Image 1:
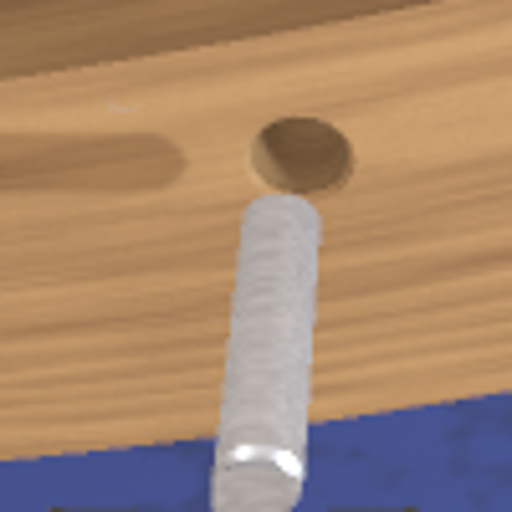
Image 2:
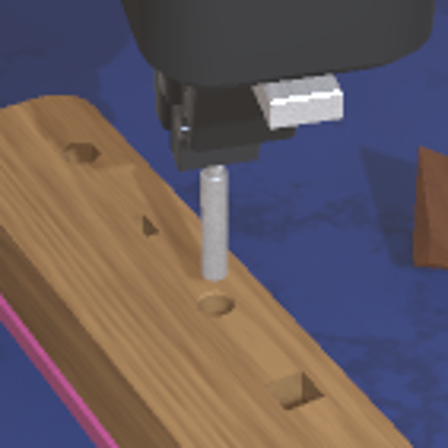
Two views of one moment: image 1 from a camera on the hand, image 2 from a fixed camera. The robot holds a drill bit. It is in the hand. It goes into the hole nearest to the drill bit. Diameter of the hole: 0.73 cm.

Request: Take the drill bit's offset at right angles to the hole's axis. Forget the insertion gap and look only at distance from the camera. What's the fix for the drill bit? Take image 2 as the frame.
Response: Move it toward the camera.
